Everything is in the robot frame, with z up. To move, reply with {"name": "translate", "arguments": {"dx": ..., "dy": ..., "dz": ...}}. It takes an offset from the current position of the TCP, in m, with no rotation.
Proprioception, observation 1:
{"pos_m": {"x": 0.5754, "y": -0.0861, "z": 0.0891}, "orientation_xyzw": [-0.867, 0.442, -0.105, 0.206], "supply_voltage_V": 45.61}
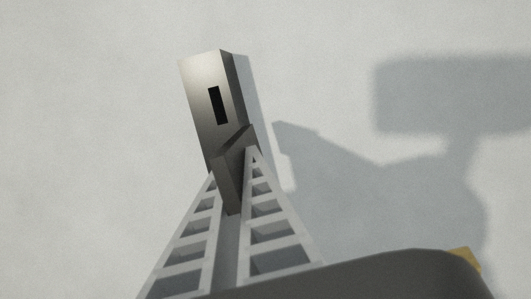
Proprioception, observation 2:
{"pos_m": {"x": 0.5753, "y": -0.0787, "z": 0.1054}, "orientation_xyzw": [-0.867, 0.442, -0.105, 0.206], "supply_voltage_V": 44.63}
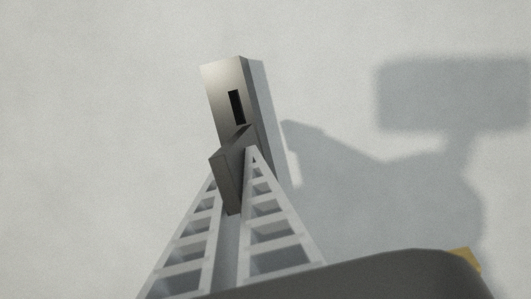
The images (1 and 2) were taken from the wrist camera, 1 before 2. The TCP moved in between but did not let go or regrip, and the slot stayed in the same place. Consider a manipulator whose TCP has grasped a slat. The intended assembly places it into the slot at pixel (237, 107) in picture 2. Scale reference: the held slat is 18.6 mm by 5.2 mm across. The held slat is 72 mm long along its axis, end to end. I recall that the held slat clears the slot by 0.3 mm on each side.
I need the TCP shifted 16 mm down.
{"name": "translate", "arguments": {"dx": 0.0000, "dy": 0.0000, "dz": -0.0160}}
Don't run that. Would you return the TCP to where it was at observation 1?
{"name": "translate", "arguments": {"dx": 0.0001, "dy": -0.0074, "dz": -0.0163}}
